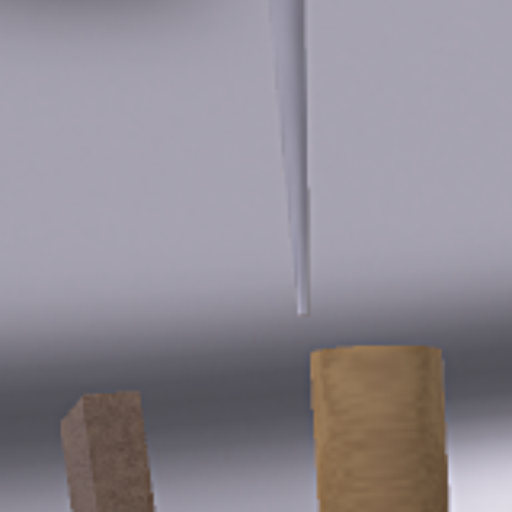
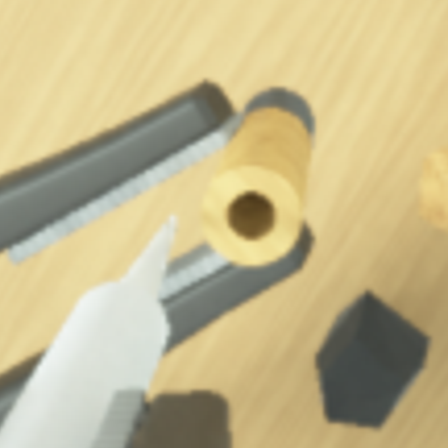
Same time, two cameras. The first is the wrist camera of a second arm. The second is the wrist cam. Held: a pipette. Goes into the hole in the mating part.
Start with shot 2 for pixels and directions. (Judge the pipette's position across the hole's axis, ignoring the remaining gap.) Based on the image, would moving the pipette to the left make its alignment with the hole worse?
Yes
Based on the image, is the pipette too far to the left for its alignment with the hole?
Yes
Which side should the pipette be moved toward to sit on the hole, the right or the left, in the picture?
right
